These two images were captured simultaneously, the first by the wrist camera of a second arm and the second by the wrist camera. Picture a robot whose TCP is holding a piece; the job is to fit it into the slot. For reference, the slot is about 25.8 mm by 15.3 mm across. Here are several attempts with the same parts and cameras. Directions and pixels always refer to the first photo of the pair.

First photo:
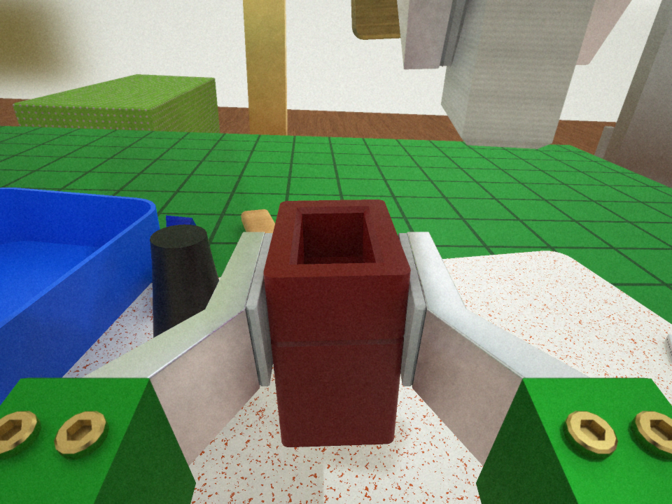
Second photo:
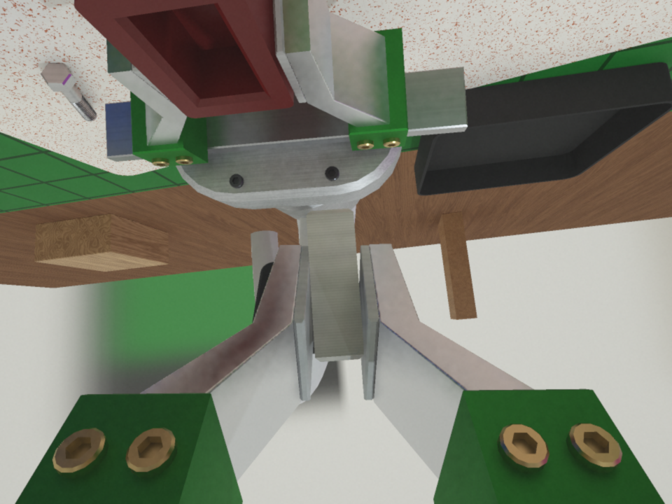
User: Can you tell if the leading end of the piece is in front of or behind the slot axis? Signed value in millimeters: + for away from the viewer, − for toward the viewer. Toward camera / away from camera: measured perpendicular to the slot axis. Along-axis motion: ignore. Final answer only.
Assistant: -19.8

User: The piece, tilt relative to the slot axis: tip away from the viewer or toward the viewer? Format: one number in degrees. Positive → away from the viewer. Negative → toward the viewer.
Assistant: 2

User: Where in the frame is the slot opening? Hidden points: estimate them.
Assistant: (334, 231)

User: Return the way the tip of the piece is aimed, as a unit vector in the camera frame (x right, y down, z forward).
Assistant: [-0.02, 0.86, 0.51]

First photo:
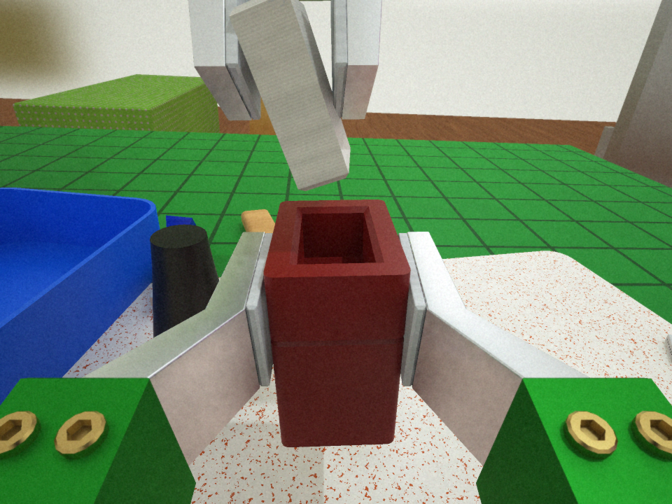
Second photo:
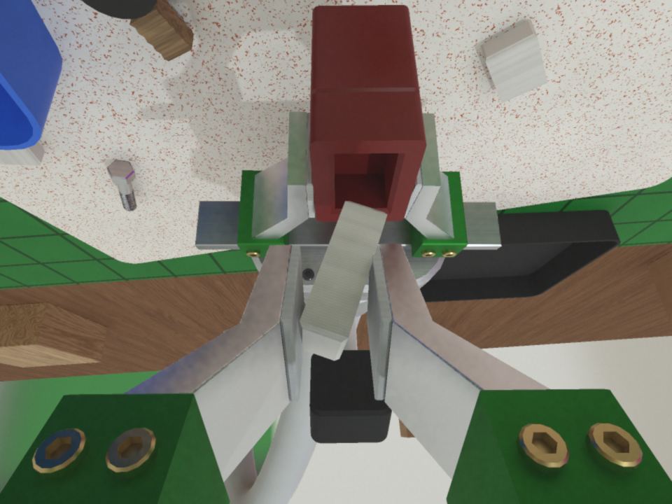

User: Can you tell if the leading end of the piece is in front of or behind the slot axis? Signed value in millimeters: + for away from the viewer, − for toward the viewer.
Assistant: 2.0

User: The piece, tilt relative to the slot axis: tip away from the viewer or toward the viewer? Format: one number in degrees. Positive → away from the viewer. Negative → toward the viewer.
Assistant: -3

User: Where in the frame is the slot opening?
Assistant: (334, 231)

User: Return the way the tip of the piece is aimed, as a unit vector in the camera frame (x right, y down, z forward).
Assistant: [0.33, 0.85, 0.42]

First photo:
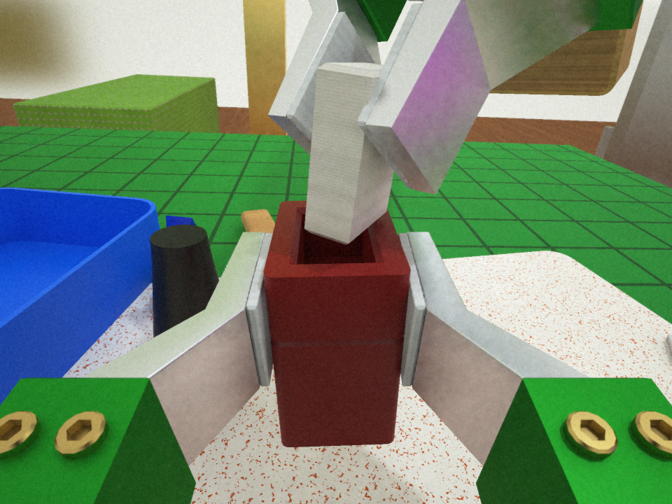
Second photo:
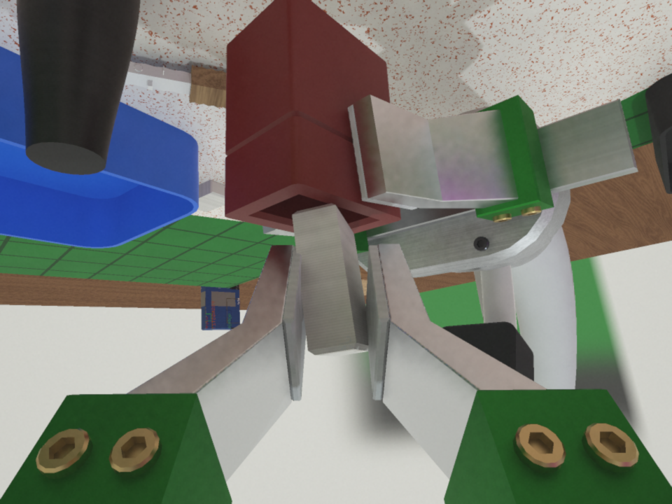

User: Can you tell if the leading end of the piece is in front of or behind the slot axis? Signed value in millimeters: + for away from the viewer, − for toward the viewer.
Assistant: 0.4

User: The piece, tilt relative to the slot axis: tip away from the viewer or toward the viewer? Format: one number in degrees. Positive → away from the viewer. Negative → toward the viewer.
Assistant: 0

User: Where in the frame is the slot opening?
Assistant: (334, 231)

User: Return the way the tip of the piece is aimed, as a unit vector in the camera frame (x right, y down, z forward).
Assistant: [-0.11, 0.87, 0.47]

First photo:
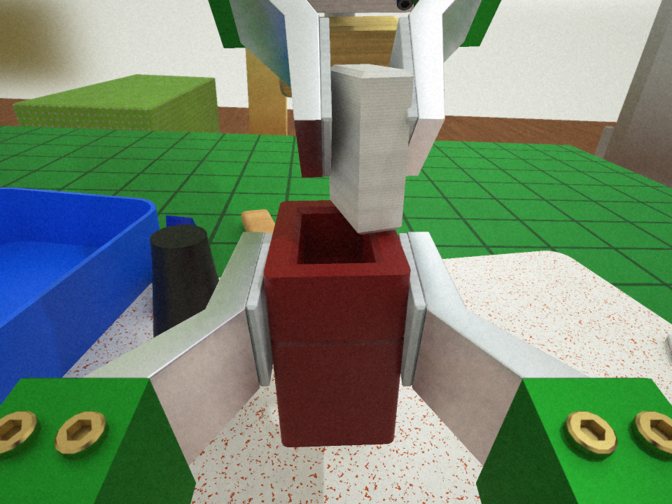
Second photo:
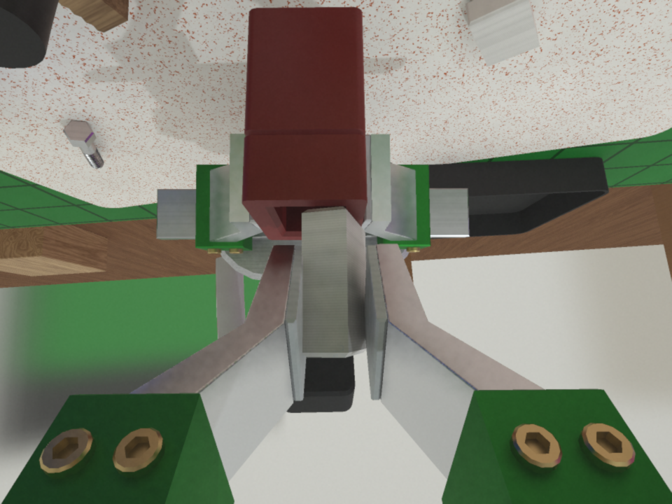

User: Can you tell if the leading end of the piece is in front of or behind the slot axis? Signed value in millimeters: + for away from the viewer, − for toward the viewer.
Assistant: 6.8

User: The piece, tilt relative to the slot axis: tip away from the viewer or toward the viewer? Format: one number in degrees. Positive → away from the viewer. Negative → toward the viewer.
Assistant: 0

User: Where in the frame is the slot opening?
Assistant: (334, 231)

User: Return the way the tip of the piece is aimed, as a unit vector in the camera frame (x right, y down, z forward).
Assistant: [0.00, 0.88, 0.48]

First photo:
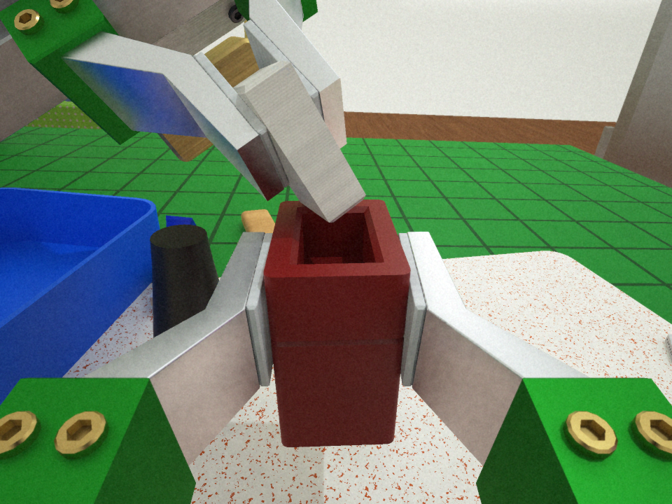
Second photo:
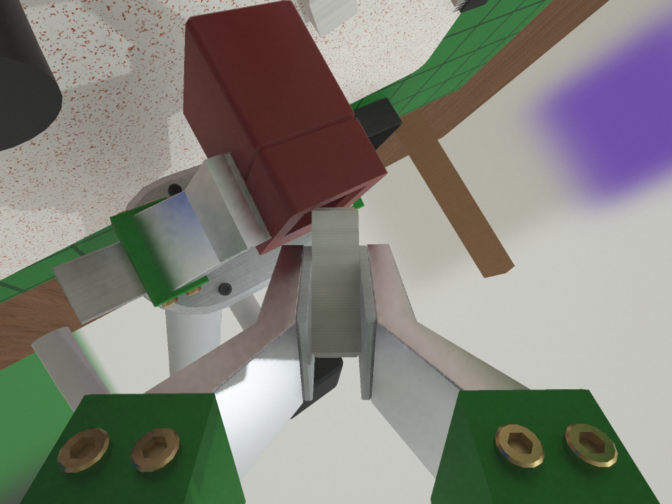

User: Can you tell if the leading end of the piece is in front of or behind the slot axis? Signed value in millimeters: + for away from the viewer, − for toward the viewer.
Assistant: 8.7

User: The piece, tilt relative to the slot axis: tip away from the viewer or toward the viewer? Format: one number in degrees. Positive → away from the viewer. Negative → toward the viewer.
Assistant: 4

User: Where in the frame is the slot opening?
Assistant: (334, 231)

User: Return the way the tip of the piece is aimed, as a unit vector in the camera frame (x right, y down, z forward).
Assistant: [0.49, 0.73, 0.47]

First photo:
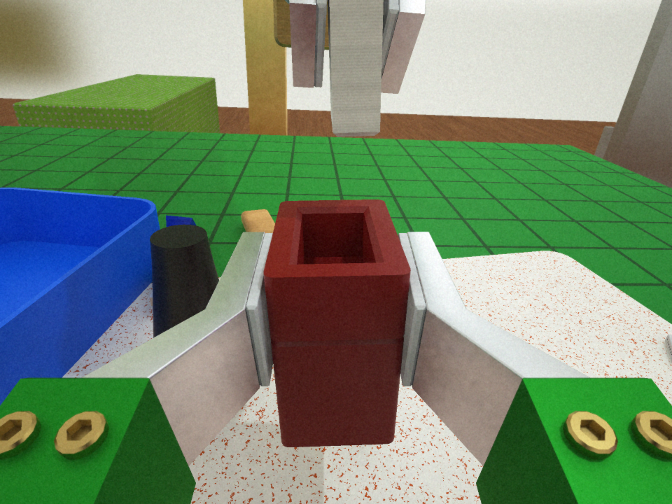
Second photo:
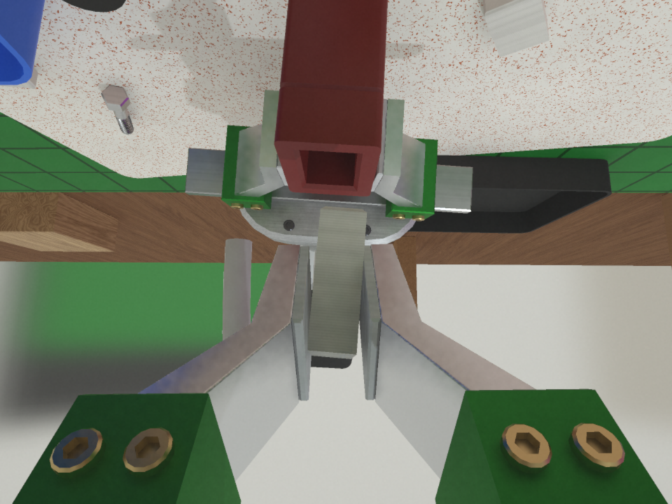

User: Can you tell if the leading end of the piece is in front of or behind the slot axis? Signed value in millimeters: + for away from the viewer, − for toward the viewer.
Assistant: 17.6

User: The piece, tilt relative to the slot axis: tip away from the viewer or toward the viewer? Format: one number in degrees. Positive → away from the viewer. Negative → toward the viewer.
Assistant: 0

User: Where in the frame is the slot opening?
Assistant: (334, 231)

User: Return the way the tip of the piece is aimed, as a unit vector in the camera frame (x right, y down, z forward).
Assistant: [0.03, 0.88, 0.48]
